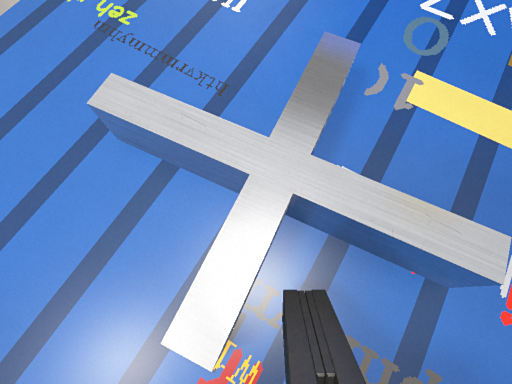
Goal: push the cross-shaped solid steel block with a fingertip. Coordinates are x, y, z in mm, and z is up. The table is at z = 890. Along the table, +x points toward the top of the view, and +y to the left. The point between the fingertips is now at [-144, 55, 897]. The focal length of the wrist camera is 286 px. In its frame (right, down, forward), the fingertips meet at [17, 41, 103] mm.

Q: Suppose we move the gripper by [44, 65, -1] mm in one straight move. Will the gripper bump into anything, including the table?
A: Yes
